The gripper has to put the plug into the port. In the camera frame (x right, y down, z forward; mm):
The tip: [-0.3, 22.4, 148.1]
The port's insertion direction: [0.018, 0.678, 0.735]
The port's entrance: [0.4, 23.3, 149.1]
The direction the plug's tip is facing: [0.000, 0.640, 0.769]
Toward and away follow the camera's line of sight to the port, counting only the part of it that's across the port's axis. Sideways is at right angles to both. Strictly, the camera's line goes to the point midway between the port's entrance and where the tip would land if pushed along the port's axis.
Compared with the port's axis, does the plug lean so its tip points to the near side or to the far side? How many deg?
Far side, 3°

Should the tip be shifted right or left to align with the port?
Right

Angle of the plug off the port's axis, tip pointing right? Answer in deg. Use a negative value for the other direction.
-1
